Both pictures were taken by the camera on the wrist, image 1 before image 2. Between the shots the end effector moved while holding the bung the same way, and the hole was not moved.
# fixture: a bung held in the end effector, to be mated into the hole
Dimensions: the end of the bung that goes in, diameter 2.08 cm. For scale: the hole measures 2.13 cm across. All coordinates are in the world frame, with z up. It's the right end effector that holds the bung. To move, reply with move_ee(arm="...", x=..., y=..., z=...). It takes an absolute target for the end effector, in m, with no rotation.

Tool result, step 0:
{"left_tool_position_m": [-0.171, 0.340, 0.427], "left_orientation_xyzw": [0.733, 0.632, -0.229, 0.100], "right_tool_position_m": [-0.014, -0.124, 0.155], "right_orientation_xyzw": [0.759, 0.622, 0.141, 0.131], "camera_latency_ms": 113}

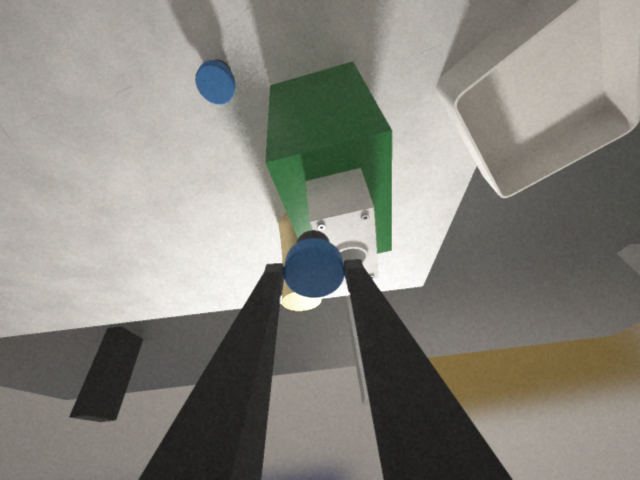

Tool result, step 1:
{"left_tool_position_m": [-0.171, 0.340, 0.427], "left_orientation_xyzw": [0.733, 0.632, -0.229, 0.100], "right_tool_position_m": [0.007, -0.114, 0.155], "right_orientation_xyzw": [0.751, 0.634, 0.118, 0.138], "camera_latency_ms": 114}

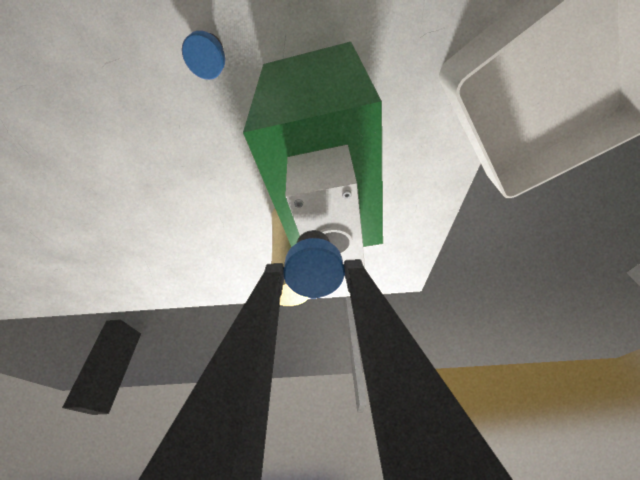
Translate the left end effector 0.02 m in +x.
move_ee(arm="left", x=-0.151, y=0.340, z=0.427)
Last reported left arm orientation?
[0.733, 0.632, -0.229, 0.100]
